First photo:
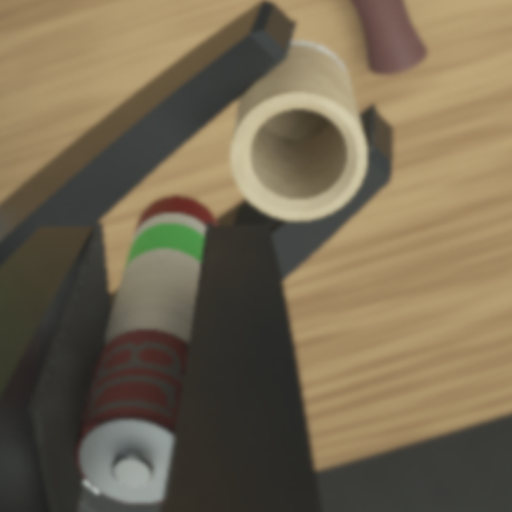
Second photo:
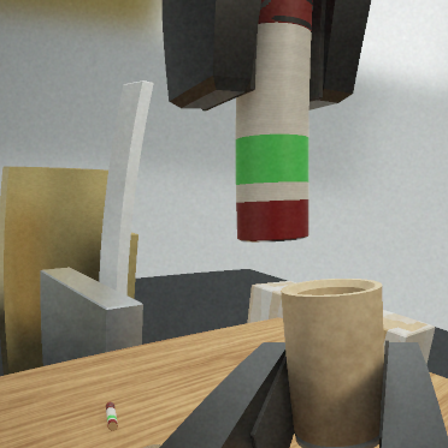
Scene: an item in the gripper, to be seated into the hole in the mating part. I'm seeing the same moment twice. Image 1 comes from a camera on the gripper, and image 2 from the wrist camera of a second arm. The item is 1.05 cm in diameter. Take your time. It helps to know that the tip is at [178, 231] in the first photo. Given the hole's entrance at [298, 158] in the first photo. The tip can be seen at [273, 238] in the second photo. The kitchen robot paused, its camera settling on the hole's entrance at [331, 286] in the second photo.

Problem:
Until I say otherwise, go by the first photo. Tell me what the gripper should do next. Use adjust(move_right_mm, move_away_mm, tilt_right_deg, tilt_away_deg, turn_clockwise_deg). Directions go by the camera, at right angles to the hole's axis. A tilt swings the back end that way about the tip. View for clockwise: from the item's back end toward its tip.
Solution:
adjust(14.4, -7.9, -1, -2, 0)
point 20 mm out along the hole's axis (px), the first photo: [301, 220]
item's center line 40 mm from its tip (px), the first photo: [139, 434]
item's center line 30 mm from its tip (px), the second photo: [274, 38]
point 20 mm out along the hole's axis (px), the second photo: [327, 173]
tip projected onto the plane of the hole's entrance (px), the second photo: [277, 306]
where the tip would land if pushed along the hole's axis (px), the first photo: [185, 200]
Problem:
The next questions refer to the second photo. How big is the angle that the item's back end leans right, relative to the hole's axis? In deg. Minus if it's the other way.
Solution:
1
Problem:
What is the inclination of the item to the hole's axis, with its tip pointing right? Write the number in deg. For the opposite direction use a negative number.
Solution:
-1
